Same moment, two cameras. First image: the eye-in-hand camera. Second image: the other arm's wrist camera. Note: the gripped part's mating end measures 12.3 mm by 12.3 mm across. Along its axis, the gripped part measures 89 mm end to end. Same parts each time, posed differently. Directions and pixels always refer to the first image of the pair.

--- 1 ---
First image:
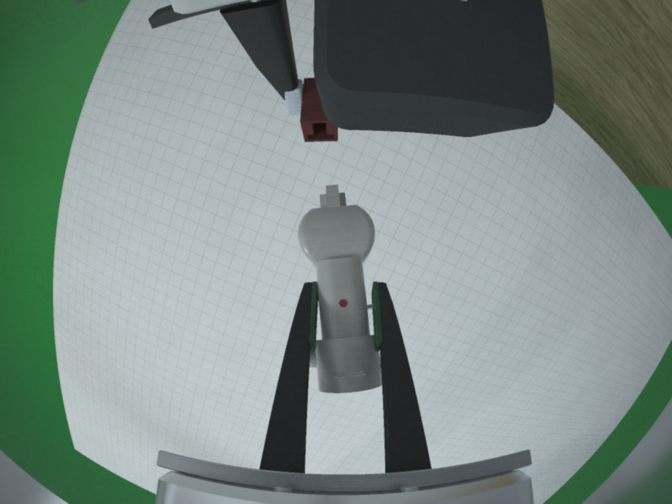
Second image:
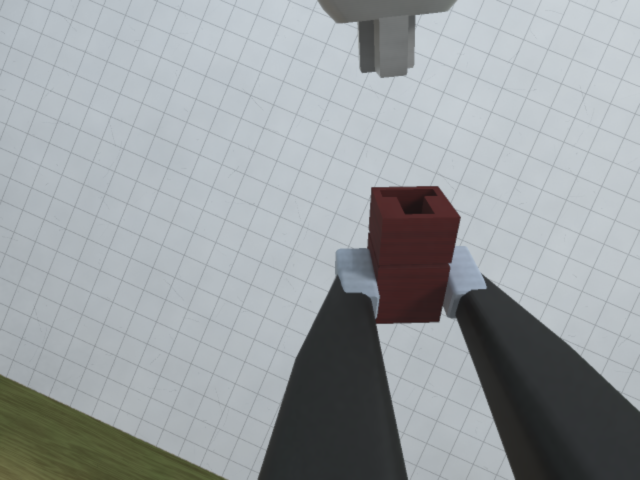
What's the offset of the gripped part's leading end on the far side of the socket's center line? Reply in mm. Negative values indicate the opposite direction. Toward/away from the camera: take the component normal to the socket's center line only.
12.1
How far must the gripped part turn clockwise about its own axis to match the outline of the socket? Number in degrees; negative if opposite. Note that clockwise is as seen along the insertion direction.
-1.7
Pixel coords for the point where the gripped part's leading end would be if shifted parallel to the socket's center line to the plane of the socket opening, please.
[332, 146]
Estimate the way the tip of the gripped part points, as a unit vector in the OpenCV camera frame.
[-0.09, -0.96, 0.27]
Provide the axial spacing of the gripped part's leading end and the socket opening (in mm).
25.9 mm

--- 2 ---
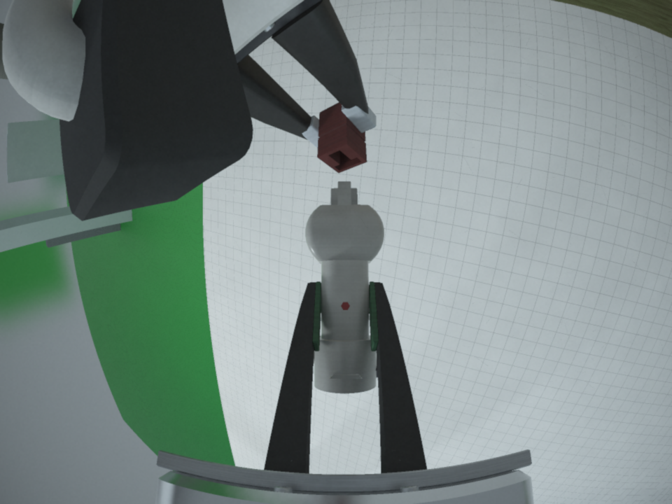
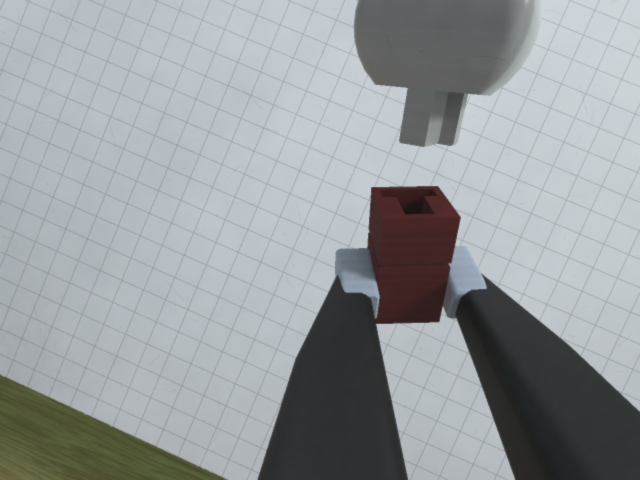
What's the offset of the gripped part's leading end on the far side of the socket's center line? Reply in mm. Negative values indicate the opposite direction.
3.1
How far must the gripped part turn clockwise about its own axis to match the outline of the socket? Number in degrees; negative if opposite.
-35.8
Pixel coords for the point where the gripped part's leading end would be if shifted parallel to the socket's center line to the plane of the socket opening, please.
[344, 163]
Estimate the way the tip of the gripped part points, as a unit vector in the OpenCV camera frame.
[0.00, -0.99, 0.15]
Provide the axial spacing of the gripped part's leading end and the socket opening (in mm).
12.7 mm

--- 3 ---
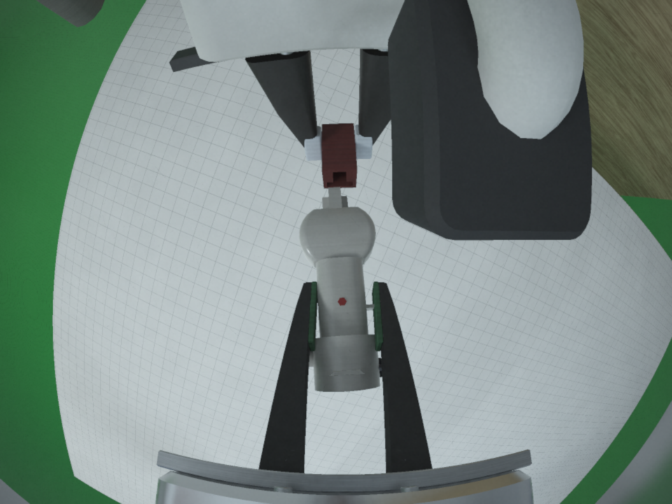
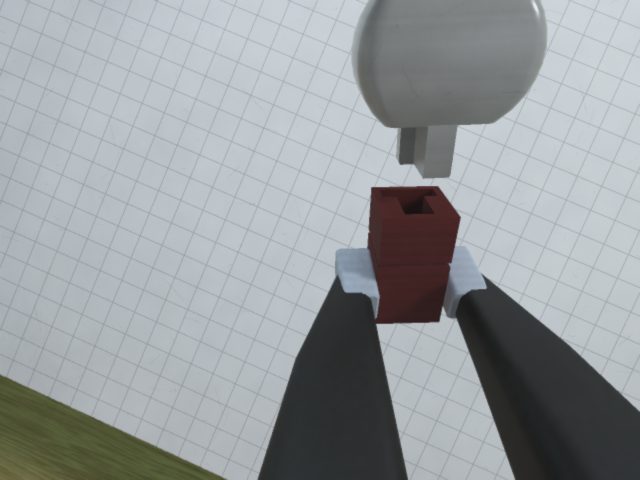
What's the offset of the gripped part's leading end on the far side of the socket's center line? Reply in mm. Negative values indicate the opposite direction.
0.6
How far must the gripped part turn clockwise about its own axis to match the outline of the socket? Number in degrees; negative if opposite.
-0.6
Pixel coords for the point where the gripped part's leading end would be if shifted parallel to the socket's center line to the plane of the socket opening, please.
[334, 180]
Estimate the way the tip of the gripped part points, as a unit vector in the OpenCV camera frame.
[-0.06, -0.94, 0.33]
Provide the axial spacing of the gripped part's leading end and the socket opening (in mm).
7.8 mm

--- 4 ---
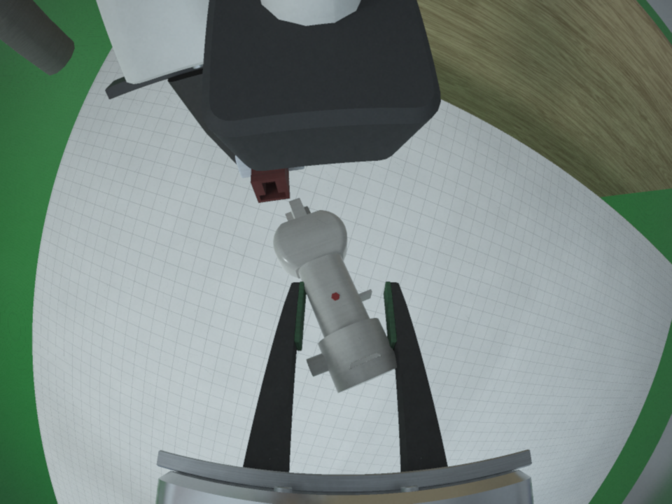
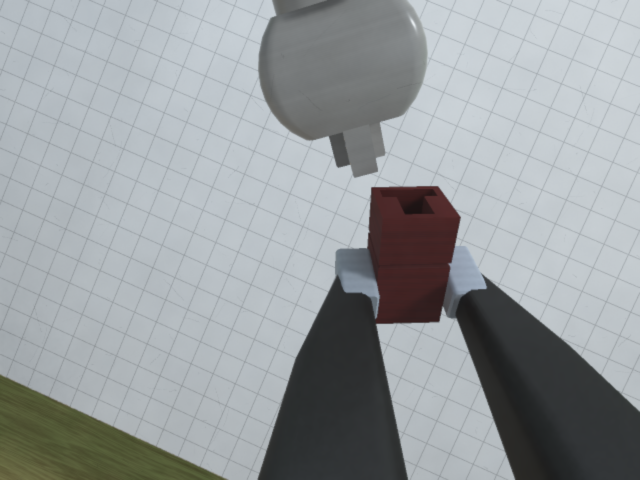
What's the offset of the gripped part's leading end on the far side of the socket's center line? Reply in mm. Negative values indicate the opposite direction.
6.2
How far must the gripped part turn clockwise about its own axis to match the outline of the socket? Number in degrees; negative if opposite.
0.0
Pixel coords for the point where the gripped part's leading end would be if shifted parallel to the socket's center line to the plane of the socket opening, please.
[295, 197]
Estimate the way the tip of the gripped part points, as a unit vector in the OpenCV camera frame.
[-0.37, -0.82, 0.43]
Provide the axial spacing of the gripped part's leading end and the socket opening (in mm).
5.8 mm
